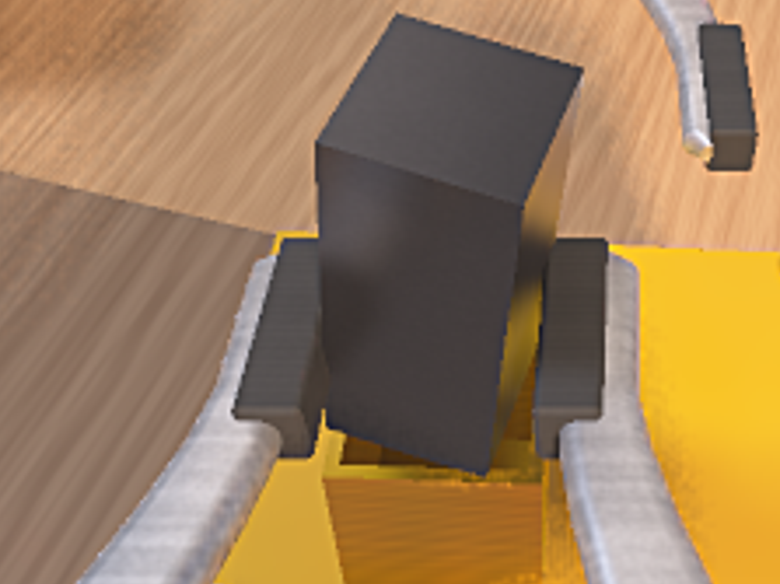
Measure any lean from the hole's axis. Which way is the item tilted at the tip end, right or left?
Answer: Left
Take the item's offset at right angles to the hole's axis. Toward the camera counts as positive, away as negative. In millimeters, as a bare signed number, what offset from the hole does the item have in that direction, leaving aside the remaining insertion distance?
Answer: 3.3
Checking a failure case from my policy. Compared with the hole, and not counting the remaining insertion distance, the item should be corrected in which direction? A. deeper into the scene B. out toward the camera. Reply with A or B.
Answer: A
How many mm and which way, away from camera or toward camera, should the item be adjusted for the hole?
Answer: 3.3 mm away from the camera.
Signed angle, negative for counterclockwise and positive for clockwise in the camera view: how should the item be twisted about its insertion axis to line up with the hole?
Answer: -14°
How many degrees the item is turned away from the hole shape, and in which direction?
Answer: 14° clockwise
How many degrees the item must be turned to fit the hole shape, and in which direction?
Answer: 14° counterclockwise
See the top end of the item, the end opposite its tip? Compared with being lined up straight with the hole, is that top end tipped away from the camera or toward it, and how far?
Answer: Toward the camera, 4 degrees.
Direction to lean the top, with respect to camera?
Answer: Away from the camera.
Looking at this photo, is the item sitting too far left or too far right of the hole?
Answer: It's sitting too far left.
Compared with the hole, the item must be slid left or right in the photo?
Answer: Right
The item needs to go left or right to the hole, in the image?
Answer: Right
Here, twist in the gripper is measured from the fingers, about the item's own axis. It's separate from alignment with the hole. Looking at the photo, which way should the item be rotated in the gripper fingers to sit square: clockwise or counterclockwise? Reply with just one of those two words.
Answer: counterclockwise
